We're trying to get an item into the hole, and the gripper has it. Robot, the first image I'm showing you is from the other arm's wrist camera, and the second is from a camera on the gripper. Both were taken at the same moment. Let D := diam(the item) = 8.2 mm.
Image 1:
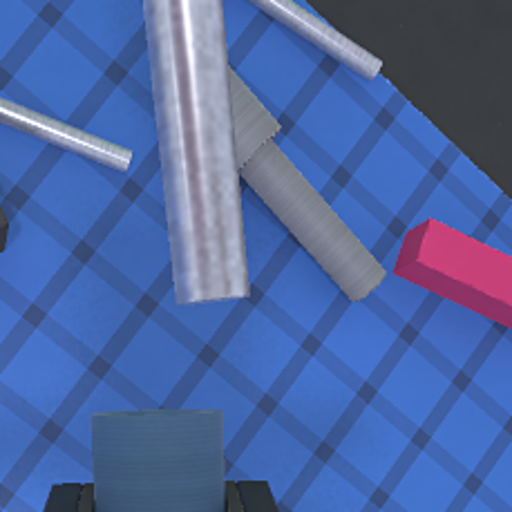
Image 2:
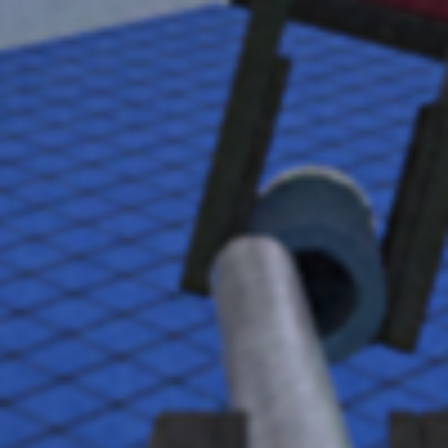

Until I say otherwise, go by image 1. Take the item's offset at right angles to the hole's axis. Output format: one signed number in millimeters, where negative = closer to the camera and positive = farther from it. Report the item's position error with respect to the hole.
-3.3

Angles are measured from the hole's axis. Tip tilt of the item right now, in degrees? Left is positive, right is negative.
-5°

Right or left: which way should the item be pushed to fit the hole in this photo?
It should be pushed to the left.

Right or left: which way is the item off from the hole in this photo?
It's off to the right.
